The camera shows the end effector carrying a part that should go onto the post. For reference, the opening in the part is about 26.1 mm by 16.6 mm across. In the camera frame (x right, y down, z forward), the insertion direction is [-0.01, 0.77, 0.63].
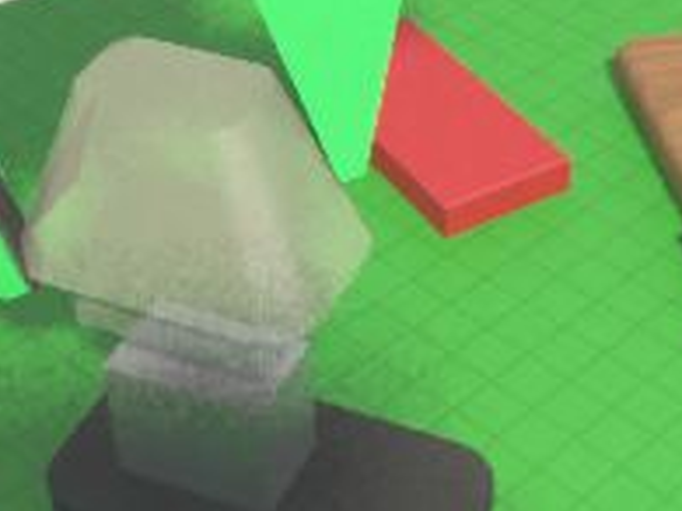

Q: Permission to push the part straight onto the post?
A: Yes. It's lined up and straight, so guide it straight on.
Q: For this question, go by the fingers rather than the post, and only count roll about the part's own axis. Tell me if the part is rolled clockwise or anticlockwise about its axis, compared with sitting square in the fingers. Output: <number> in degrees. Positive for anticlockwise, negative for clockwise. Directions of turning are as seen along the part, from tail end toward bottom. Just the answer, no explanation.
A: -33
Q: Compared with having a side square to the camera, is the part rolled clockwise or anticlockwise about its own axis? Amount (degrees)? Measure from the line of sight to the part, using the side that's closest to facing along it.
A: clockwise, 33 degrees
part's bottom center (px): (201, 303)
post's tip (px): (207, 354)
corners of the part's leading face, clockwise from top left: (145, 234), (328, 285), (263, 379), (71, 321)
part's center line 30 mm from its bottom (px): (181, 133)
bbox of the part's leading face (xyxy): [71, 234, 328, 379]
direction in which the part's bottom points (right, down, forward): [0.00, 0.77, 0.63]
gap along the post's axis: 10.0 mm
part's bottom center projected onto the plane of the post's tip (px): (207, 354)
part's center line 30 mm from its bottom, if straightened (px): (181, 133)
